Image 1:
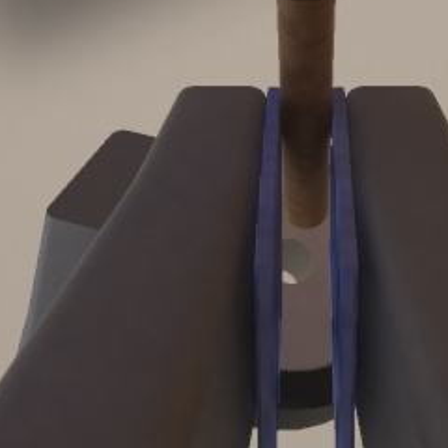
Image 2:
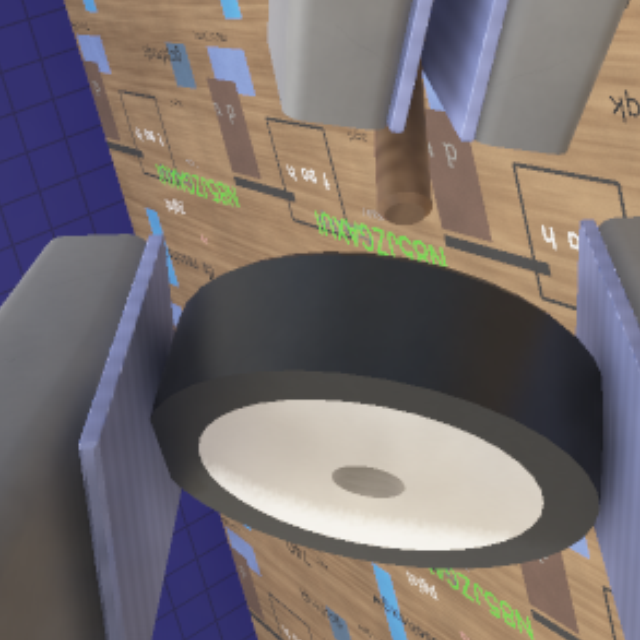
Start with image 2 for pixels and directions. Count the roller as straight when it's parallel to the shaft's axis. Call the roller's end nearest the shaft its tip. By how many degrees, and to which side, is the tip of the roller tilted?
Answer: 11° to the right
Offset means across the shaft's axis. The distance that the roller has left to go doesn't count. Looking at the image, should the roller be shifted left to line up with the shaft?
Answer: No
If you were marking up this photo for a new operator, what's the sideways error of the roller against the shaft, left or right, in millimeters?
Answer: Left, 2.2 mm
